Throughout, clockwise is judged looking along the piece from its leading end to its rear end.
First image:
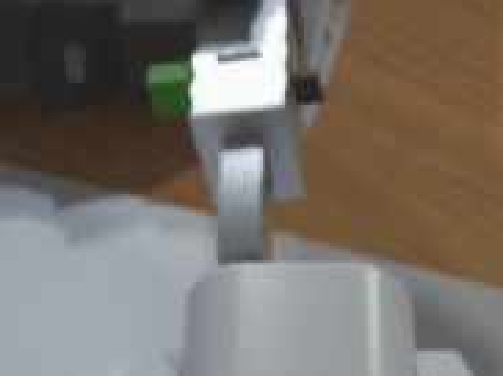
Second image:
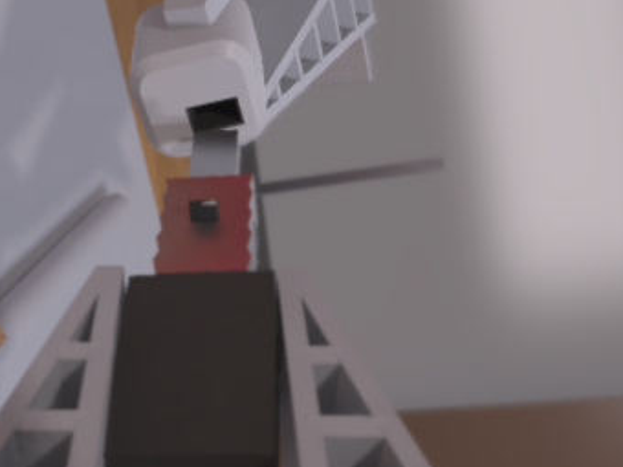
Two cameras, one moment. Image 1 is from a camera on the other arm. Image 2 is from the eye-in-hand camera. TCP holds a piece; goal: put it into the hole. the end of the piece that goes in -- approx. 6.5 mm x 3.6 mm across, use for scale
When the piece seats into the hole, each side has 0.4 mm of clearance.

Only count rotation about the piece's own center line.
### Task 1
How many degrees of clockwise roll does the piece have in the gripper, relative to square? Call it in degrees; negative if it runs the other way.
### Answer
7
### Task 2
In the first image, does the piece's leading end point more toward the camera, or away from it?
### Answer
toward
